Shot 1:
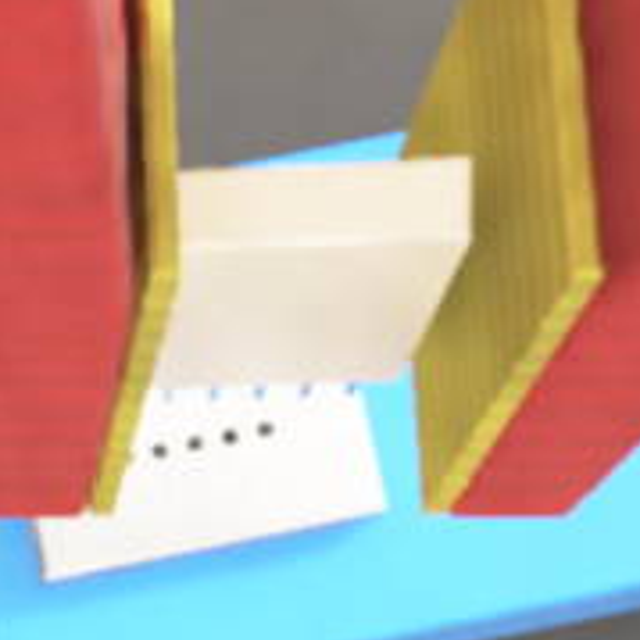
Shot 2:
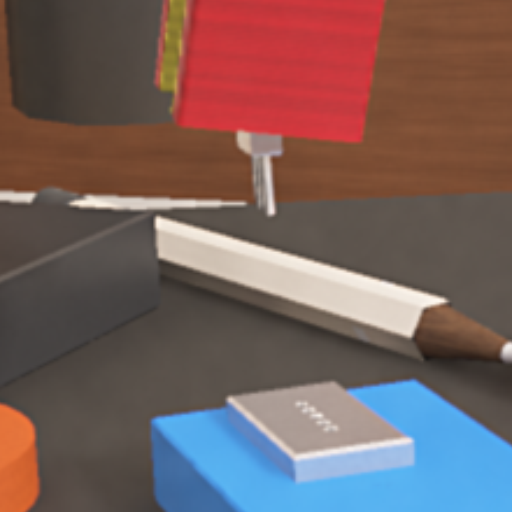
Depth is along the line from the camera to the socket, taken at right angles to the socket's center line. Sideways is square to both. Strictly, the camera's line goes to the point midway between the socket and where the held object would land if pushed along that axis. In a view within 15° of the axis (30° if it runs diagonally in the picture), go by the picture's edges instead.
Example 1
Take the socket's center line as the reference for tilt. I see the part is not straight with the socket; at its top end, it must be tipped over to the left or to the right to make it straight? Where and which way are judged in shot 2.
It must be tipped to the right.

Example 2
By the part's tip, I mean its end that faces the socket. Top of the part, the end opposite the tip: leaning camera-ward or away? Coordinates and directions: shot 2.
Away

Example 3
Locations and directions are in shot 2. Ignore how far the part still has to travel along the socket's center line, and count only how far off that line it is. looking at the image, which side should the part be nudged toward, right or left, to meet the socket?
right

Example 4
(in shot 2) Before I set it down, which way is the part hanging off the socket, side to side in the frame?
Left
